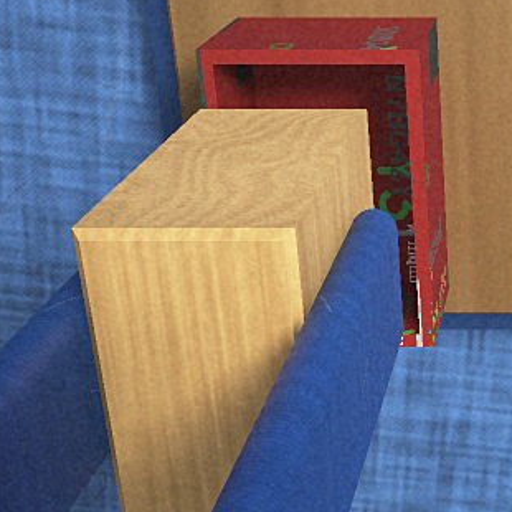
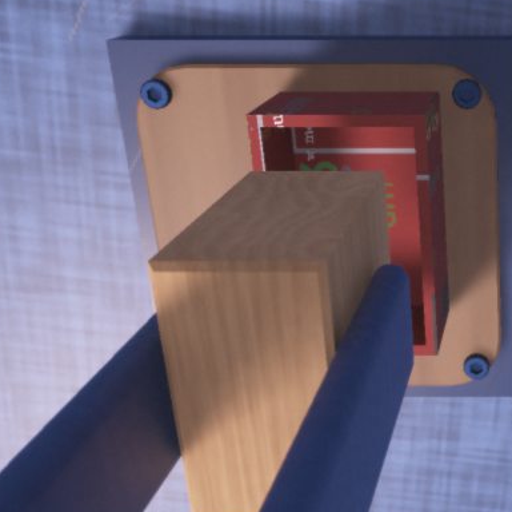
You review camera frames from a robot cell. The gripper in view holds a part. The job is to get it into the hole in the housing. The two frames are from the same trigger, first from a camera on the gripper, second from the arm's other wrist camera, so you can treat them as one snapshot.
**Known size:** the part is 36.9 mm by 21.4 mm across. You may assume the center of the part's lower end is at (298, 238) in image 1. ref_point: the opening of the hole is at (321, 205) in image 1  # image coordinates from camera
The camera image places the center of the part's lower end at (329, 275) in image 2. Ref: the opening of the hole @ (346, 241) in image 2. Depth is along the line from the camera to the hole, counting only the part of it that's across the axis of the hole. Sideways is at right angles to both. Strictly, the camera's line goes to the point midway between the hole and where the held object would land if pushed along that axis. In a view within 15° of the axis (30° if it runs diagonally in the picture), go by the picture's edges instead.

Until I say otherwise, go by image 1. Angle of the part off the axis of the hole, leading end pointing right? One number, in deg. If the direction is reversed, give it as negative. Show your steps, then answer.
Leading end at (298, 238)
30 mm back along its center line: (236, 344)
If it were straight, that would be at (236, 344)
The difference has a component of 0.0 px left
At about 9.22 px/mm, that's 0.0 / 9.22 = 0.0 mm
Its back end leans asin(0.0 / 30) = 0° that way
So: 0
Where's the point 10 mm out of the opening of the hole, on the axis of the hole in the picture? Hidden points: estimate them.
(306, 231)
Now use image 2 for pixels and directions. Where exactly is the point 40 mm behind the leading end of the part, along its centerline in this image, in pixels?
(258, 392)
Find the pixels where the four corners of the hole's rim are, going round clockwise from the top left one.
(259, 127), (413, 127), (426, 345), (286, 345)
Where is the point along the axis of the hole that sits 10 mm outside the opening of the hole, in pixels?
(334, 260)
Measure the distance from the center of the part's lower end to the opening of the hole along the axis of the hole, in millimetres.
14.6 mm
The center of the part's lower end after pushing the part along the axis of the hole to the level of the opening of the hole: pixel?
(347, 245)
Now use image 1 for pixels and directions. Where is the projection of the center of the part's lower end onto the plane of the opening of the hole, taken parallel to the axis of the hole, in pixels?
(320, 200)
